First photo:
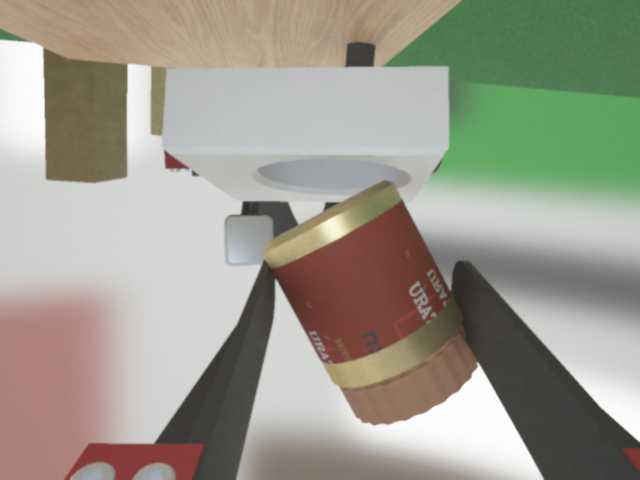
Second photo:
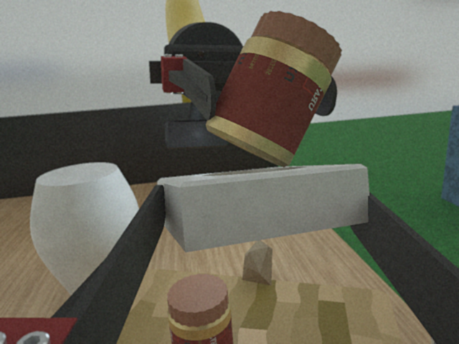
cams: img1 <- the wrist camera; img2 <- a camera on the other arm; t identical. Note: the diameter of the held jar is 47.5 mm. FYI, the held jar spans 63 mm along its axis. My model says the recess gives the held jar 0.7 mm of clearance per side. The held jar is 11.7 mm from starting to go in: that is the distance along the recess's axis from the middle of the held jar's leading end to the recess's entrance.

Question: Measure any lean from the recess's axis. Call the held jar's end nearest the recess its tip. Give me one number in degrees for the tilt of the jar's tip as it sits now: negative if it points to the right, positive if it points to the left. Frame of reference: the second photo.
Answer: +31°
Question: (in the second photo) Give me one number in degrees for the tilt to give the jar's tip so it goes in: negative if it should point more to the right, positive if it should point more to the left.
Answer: -31°
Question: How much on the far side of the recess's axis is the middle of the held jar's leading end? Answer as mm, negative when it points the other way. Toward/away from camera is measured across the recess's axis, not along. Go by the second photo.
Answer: 4
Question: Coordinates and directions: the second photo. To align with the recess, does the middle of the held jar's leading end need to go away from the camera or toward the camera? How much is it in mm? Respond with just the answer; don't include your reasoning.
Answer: Toward, 4 mm
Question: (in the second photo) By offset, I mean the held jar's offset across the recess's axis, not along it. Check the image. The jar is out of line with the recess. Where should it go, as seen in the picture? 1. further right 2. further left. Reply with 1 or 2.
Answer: 1
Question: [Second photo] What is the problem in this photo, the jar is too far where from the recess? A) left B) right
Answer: A
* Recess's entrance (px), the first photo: (331, 180)
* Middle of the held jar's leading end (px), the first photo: (324, 212)
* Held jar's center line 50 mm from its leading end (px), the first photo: (396, 346)
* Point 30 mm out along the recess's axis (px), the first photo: (328, 269)
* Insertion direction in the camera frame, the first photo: [0.03, -0.99, 0.11]
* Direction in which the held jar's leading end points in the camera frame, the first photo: [-0.47, -0.88, -0.06]
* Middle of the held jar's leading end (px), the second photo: (245, 148)
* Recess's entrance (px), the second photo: (253, 171)
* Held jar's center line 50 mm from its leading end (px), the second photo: (288, 60)
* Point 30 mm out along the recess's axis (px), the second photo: (248, 111)
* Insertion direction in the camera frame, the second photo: [0.09, 1.00, 0.01]
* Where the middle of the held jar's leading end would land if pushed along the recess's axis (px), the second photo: (247, 171)
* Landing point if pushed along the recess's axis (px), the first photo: (325, 176)
